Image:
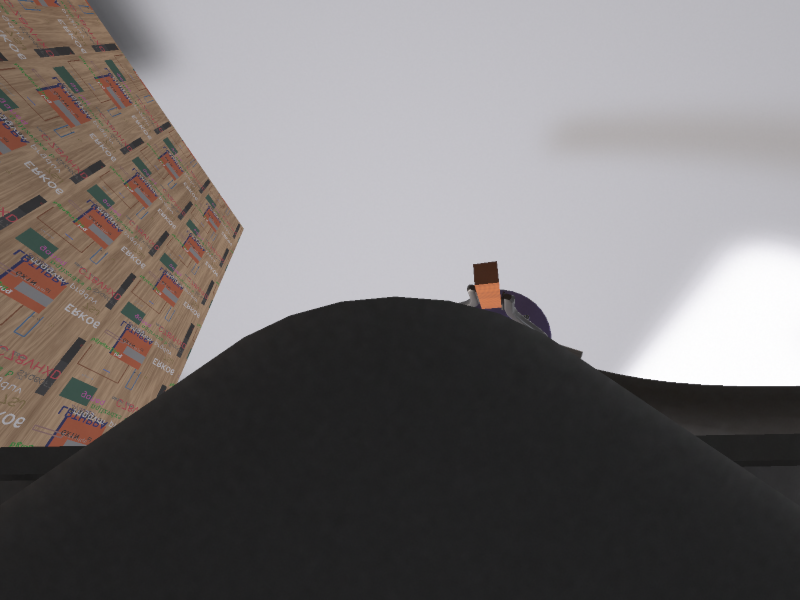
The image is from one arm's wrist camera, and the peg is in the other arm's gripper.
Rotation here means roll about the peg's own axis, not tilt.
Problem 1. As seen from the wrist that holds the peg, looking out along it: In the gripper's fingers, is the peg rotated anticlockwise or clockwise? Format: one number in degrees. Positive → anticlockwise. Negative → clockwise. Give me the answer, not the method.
-23
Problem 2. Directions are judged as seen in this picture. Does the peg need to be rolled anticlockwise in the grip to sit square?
No
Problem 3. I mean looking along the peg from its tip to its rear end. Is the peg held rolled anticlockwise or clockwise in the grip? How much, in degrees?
23° anticlockwise
